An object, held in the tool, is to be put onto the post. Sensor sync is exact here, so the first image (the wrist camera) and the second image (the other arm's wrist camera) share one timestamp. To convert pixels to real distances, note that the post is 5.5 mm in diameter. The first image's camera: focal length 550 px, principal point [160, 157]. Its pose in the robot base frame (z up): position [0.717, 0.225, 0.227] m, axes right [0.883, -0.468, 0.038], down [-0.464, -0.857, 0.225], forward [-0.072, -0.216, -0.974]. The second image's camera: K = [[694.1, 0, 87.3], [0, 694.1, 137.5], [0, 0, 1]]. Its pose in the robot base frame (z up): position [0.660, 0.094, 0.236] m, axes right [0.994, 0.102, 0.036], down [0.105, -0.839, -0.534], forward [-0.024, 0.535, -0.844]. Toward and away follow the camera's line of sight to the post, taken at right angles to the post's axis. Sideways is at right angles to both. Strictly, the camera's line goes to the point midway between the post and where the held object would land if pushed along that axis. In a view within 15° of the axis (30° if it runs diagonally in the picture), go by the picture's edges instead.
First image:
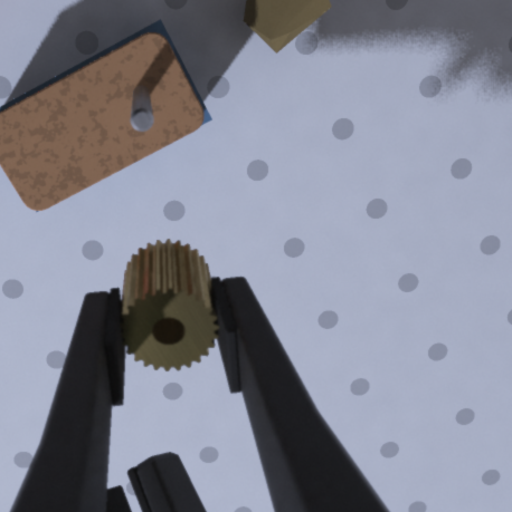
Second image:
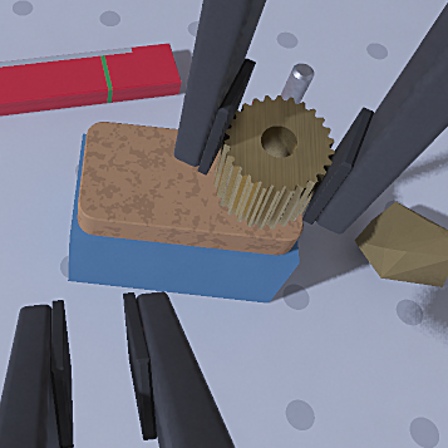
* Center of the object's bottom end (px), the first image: [167, 276]
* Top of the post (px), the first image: [142, 120]
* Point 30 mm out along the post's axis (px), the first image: [143, 147]
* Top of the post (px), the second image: [304, 70]
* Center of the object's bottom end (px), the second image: [261, 184]
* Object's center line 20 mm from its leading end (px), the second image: [278, 142]
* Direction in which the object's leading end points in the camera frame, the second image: [0.06, 0.46, 0.89]
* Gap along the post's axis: 3.5 mm
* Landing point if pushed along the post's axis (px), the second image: [257, 191]
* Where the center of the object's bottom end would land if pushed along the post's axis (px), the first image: [166, 270]
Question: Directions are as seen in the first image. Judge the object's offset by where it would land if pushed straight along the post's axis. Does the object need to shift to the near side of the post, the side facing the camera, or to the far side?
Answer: near
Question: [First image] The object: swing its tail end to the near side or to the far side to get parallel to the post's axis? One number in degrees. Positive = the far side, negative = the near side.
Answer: -7
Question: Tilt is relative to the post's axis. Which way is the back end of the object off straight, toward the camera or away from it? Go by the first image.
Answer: Away from the camera, by 7°.
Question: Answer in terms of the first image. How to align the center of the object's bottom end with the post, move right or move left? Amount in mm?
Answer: Left, 2.4 mm
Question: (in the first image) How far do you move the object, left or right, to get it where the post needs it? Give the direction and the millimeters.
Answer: 2.4 mm left
